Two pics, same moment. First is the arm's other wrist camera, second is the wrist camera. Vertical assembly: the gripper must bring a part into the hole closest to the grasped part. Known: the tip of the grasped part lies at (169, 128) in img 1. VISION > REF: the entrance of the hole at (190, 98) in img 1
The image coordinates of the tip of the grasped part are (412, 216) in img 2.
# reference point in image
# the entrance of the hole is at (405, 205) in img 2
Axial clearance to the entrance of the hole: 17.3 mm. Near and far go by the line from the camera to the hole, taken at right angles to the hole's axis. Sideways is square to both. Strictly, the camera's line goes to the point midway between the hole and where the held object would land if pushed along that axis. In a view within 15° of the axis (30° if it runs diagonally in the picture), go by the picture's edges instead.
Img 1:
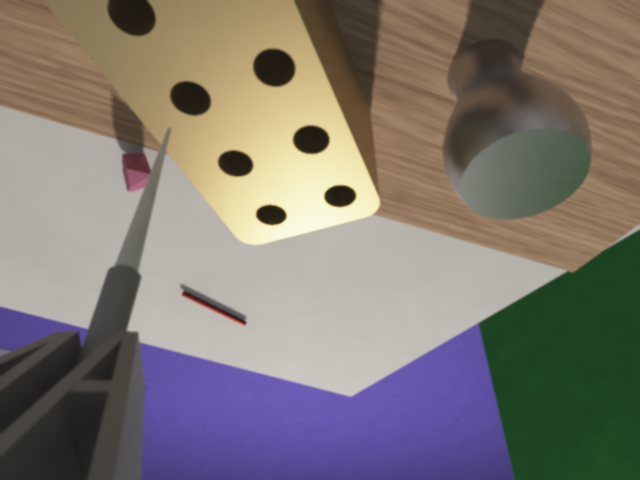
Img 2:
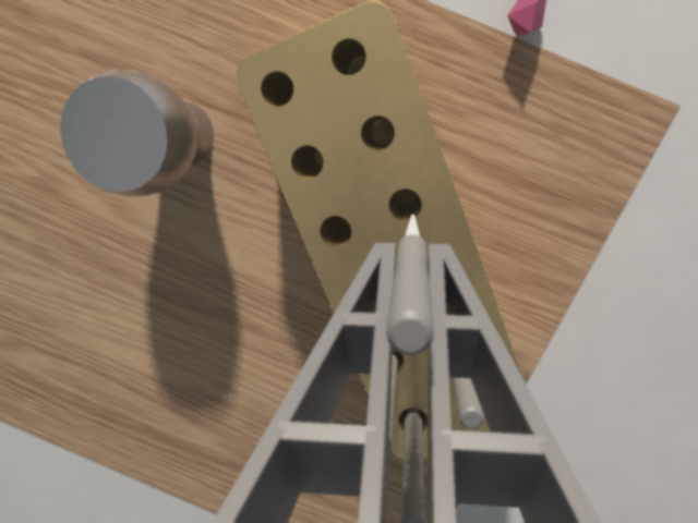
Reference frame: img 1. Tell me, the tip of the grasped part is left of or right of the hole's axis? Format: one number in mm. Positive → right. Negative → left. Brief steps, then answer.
Tip at (169, 128), hole at (190, 98)
Gap along the axis ≈ 17.3 mm
Pushed straight in, it lands at (179, 94)
Its miss has a component of 11.6 px left
Scale that way ≈ 3.3 px/mm
Offset = 11.6 / 3.3 = 3.5 mm
Final answer: -3.5

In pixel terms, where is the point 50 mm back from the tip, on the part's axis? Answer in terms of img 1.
(128, 263)

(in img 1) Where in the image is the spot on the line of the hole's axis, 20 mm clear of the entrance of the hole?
(179, 138)

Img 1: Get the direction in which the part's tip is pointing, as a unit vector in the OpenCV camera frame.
[0.00, -0.77, 0.64]

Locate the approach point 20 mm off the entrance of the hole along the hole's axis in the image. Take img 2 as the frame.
(404, 213)

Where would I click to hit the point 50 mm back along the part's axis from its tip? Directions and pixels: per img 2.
(412, 245)

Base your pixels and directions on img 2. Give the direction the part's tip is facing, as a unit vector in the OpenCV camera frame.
[0.12, -0.24, 0.96]

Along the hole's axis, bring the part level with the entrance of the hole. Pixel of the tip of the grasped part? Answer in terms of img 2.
(413, 209)
